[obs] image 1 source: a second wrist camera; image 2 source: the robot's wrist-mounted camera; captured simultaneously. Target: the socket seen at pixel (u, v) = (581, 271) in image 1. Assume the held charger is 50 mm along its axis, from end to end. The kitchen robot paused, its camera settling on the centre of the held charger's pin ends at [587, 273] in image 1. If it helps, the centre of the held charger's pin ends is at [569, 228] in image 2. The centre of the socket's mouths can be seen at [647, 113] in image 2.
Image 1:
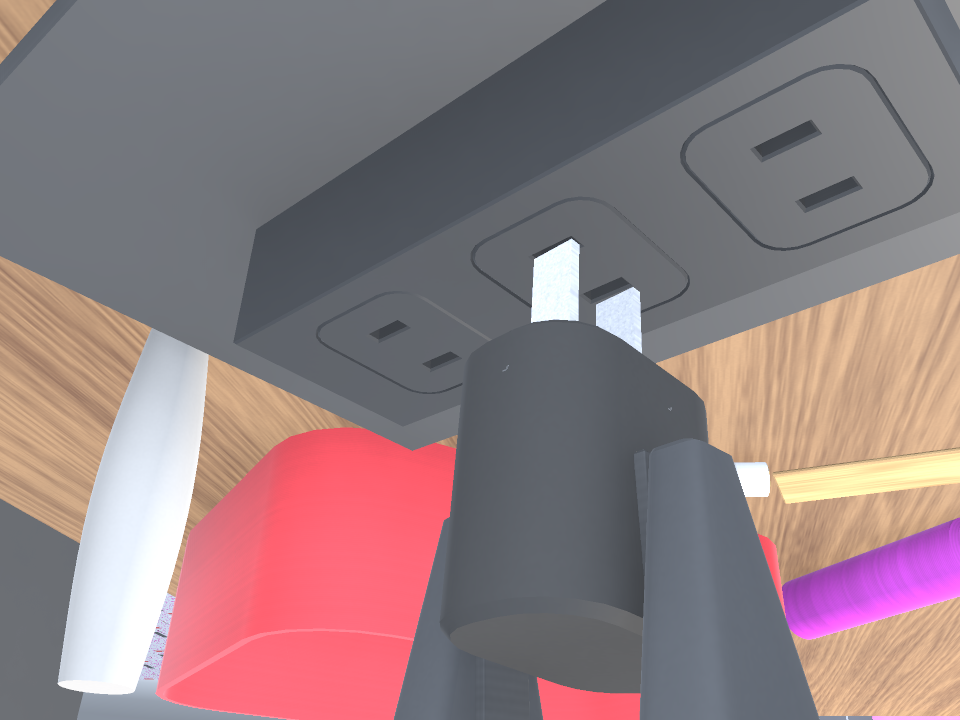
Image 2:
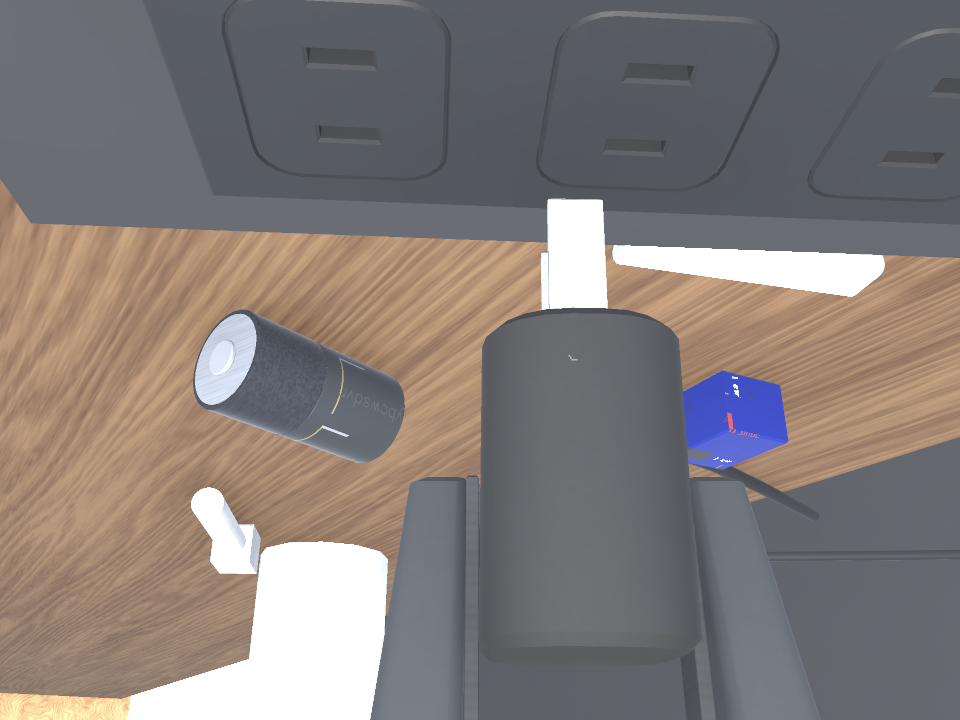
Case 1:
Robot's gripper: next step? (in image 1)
Swing the held charger's rear end 3° away from the camera, pivoting on its leading end. Turn it 3° clockwise, as seen from its rear end. Move the held charger 0.9 mm left and 12.9 mm away from the camera. Then push it straight in.
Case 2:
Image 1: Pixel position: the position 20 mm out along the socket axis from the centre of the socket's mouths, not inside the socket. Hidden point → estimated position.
[585, 389]
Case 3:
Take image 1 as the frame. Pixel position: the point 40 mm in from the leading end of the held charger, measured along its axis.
[585, 565]
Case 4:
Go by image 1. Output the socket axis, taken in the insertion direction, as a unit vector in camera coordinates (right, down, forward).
[0.03, -0.86, 0.51]
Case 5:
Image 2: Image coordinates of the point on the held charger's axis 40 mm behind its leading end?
[579, 559]
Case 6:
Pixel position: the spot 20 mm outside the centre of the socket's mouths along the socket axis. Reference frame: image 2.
[661, 259]
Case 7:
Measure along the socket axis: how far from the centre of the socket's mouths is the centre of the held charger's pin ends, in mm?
9.7 mm
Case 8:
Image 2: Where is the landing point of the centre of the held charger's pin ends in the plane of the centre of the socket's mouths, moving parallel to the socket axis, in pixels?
[566, 163]
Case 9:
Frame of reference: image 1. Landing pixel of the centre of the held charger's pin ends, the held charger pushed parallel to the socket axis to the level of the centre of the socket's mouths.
[586, 216]
